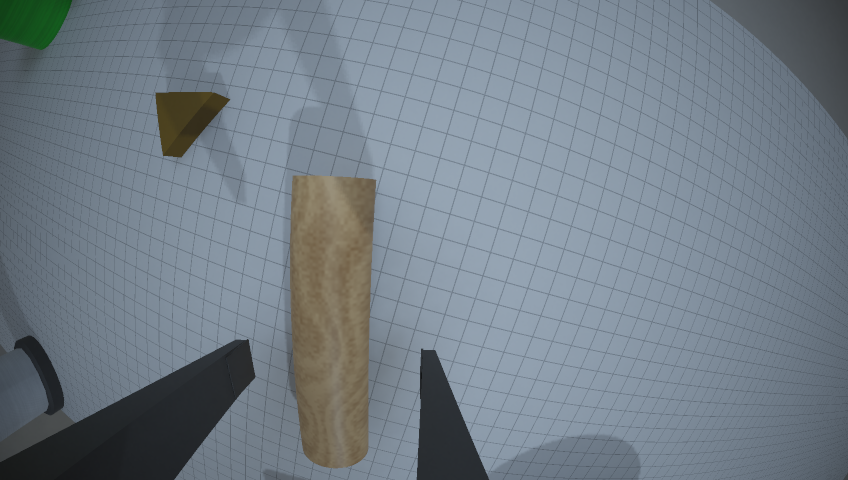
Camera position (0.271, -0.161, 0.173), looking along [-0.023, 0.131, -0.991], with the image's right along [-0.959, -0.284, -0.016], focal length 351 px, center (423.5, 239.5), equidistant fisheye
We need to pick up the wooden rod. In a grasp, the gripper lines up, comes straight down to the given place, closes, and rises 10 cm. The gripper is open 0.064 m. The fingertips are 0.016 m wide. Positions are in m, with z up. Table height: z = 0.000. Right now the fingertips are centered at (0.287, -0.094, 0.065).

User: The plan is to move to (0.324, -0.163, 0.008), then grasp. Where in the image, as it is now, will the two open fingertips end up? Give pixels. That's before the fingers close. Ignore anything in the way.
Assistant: (267, 162) and (392, 156)

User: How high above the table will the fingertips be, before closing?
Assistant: 0.008 m

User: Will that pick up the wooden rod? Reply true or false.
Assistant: false

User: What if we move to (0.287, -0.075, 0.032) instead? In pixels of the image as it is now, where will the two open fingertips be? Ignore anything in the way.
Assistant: (278, 361) and (411, 368)

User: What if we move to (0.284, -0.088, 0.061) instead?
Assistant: (261, 369) and (425, 379)

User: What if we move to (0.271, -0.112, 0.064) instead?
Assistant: (298, 331) and (483, 334)

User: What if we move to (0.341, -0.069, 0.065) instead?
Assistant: (150, 356) and (267, 377)

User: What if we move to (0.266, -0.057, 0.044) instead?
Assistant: (307, 418) and (445, 425)

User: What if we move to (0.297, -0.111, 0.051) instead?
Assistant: (251, 300) and (410, 305)

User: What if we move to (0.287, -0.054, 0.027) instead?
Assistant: (278, 391) and (401, 400)
